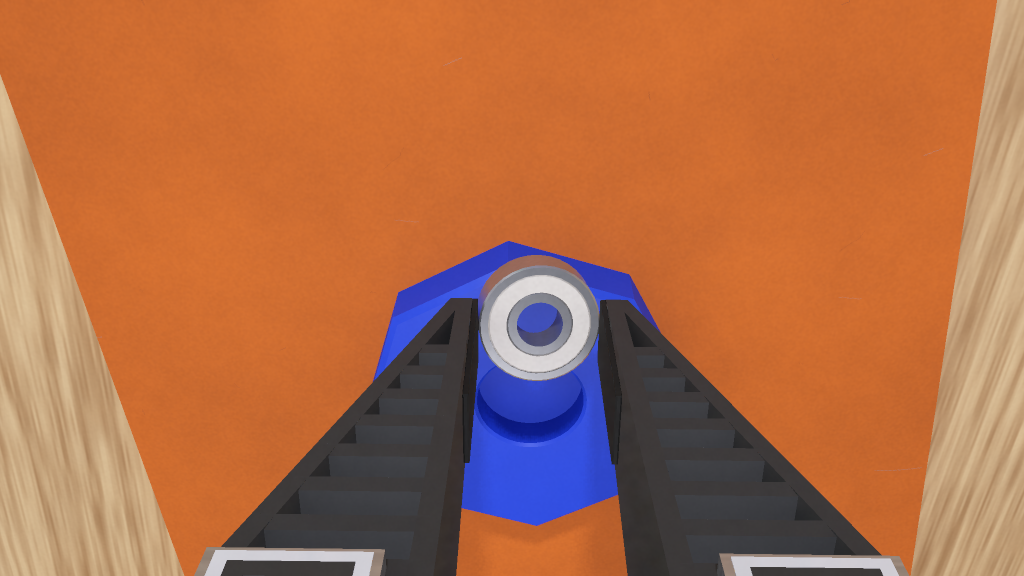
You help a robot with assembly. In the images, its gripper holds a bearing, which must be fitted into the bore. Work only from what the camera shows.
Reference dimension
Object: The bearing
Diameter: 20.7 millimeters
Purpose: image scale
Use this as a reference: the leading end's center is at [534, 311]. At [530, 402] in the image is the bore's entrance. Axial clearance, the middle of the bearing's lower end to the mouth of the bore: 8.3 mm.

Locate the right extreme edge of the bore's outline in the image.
[583, 402]
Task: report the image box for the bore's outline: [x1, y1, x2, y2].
[476, 358, 583, 444]
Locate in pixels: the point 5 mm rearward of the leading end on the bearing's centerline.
[538, 320]
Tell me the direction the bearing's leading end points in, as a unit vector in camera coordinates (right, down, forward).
[-0.09, -0.29, 0.95]
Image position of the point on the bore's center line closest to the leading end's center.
[530, 429]
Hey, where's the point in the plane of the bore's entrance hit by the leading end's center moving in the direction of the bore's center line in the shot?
[534, 288]
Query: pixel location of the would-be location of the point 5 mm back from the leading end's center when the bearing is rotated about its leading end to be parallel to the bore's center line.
[535, 326]
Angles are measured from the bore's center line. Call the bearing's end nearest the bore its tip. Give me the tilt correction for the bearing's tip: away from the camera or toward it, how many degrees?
Toward the camera, 13°
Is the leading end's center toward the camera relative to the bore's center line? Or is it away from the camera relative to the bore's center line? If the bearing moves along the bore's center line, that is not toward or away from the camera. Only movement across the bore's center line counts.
Toward
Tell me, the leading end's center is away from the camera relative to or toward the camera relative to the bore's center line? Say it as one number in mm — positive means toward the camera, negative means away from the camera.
26.1
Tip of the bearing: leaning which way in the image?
Left
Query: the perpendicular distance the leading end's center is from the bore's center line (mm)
26.2 mm
